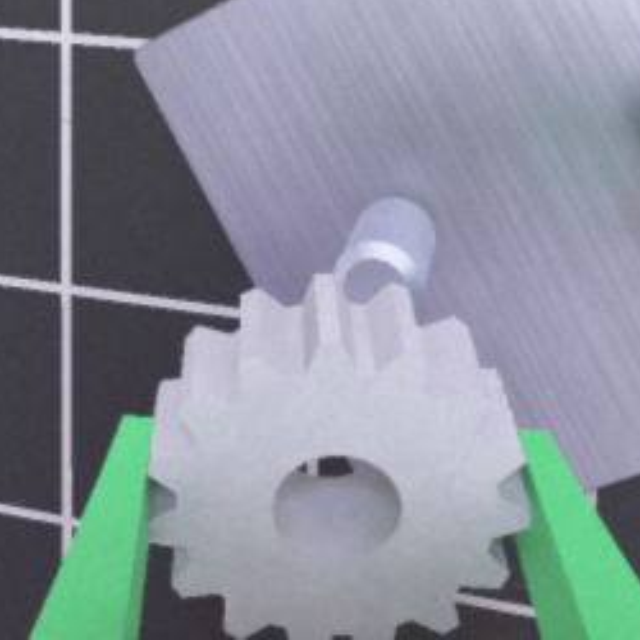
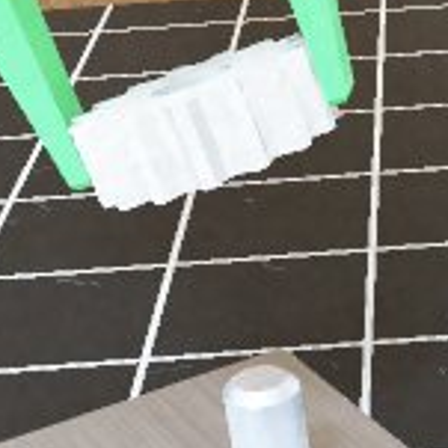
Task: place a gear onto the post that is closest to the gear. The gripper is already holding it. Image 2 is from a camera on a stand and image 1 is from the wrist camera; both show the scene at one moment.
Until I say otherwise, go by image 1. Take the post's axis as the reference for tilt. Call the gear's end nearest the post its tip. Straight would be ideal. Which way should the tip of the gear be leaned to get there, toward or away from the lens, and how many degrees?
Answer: Away from the lens, 4°
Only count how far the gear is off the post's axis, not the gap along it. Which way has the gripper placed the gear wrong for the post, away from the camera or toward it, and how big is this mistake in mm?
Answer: Away from the camera, 0.7 mm.
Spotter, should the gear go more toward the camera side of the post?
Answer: Yes
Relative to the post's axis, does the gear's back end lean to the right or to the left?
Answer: Right
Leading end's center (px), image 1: [329, 429]
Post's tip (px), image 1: [375, 288]
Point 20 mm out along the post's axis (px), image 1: [353, 345]
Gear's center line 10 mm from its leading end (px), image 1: [334, 487]
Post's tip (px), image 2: [259, 378]
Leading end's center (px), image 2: [221, 159]
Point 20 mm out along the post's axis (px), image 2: [243, 275]
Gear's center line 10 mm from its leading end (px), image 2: [198, 100]
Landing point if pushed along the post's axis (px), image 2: [256, 376]
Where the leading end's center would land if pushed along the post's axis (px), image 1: [378, 295]
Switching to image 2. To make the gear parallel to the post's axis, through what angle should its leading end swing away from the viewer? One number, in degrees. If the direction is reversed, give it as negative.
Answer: 10
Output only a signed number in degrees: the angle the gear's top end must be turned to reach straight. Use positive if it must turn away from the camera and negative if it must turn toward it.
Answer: -10
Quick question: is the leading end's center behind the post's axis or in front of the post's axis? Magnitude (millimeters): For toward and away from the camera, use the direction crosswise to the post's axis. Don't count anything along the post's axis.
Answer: 1.0 mm behind
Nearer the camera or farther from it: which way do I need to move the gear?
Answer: Nearer the camera.
